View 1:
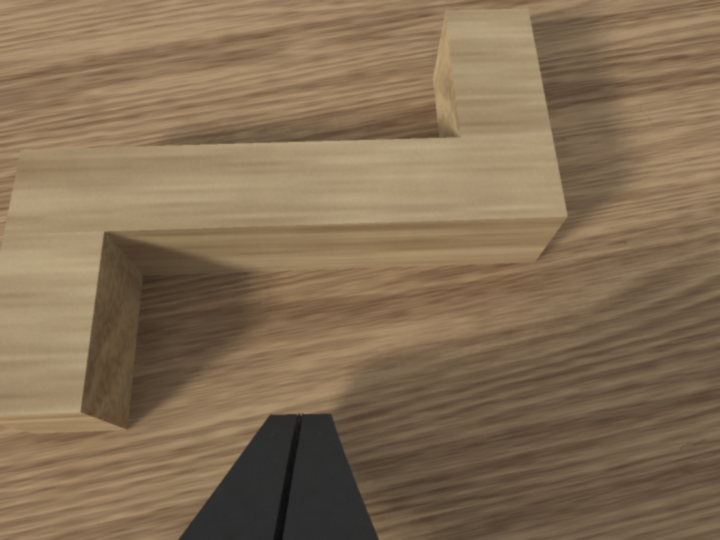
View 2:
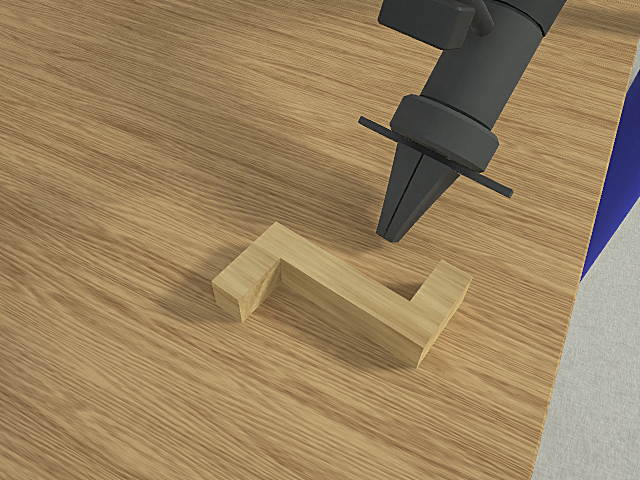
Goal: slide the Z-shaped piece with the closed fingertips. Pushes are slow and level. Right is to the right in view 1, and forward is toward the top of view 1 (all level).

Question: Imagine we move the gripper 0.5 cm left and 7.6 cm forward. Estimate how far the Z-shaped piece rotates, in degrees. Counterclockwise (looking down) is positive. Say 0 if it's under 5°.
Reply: 0

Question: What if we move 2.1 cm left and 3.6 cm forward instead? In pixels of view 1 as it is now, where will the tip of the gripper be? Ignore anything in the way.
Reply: (229, 301)
